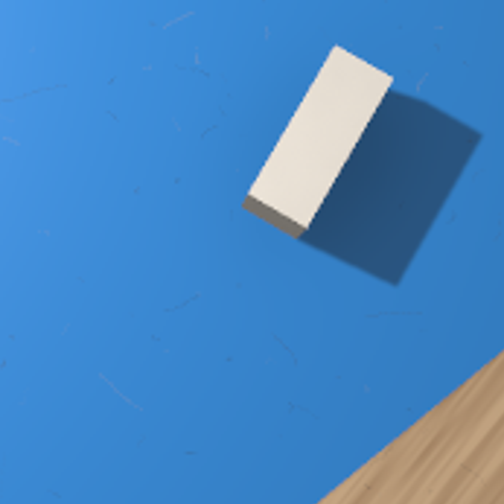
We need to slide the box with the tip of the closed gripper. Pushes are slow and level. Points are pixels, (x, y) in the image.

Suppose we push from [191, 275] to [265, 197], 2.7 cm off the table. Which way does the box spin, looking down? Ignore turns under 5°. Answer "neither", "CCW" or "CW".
neither
